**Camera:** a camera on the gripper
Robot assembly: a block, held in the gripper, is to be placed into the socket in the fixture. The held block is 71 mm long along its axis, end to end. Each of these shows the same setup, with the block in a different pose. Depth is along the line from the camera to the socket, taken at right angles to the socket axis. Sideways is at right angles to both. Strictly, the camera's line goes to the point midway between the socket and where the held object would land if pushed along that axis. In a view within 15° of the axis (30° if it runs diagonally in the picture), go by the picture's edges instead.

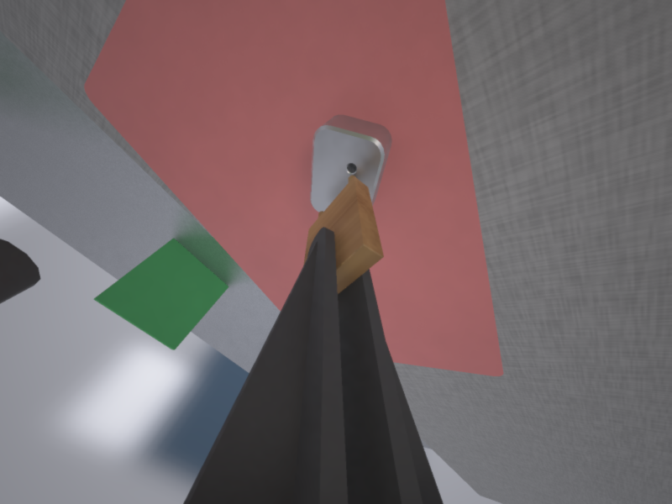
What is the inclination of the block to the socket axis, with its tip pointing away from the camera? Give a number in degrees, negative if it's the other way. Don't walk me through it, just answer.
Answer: 12
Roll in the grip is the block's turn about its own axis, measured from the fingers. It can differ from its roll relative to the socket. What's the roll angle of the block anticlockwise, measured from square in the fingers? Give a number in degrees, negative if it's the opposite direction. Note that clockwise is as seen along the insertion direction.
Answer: -7
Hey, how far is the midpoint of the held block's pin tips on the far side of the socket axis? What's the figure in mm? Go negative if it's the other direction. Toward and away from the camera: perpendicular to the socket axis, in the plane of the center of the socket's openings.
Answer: 4.2
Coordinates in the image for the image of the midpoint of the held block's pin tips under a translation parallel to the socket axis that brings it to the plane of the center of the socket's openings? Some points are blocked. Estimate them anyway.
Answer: [339, 192]

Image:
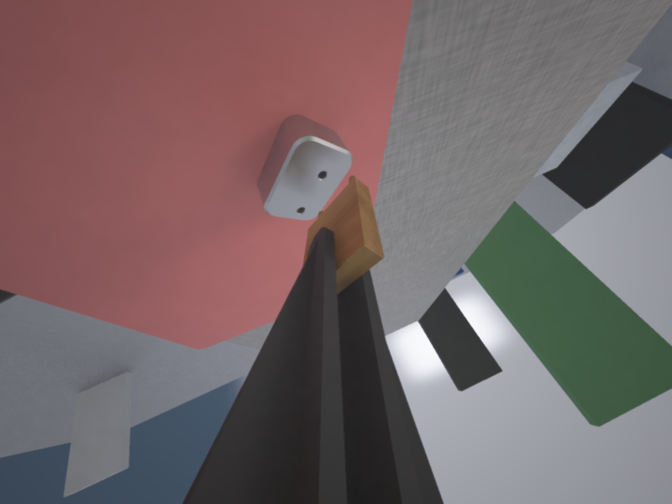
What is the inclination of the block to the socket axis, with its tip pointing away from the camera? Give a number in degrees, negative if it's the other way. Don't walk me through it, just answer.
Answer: 24
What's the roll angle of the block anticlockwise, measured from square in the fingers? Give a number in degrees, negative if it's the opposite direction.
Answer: -8
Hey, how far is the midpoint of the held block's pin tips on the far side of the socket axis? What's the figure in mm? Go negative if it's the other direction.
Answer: -0.1
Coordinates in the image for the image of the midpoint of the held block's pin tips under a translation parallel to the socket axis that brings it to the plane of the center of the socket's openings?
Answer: [329, 184]

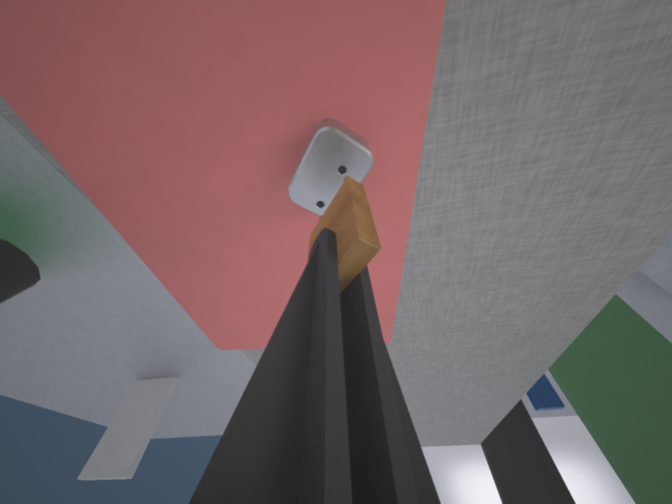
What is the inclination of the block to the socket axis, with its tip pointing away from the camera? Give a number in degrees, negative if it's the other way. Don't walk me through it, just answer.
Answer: 2
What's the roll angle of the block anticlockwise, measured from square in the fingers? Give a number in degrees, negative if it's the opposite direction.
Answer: 0
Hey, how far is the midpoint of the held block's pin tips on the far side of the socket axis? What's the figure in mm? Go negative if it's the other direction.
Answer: -2.6
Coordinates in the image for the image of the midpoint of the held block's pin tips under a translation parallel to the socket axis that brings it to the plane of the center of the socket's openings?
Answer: [334, 185]

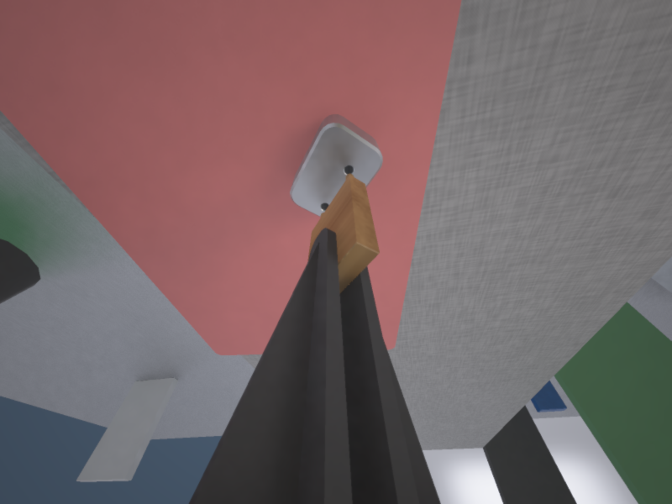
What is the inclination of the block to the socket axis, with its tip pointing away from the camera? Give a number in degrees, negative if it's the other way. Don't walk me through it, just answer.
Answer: 0
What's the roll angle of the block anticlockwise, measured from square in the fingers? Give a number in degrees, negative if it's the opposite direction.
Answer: 0
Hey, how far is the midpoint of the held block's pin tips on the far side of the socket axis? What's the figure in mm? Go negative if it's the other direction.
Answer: 0.0
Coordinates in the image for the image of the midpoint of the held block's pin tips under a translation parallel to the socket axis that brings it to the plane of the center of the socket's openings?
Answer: [336, 189]
